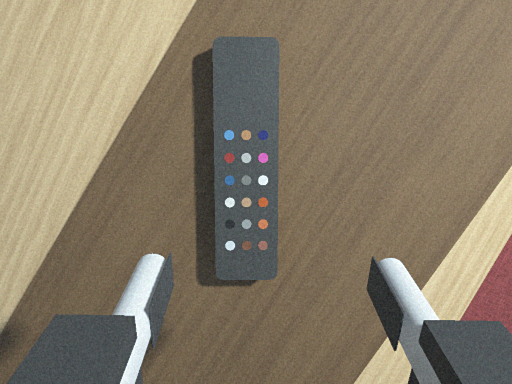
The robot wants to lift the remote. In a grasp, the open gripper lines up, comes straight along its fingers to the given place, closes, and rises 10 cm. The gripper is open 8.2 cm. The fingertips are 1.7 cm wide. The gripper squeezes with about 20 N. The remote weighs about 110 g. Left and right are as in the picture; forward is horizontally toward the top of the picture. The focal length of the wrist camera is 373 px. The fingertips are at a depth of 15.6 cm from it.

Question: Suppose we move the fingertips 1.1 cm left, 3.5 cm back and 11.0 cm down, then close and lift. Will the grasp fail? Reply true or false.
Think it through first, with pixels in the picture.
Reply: Open fingertips: (190, 264) and (304, 266)
Their height above the table: 2.4 cm
Way in: clear.
Between the pads: nothing. They close 0.4 cm short of it.
Answer: true

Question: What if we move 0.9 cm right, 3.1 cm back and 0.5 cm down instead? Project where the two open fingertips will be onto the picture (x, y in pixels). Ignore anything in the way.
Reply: (198, 332) and (383, 335)

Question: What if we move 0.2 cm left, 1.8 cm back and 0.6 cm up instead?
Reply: (165, 316) and (365, 319)

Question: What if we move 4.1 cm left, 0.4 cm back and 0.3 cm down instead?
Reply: (77, 277) and (270, 280)

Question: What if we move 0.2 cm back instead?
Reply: (173, 274) and (368, 278)
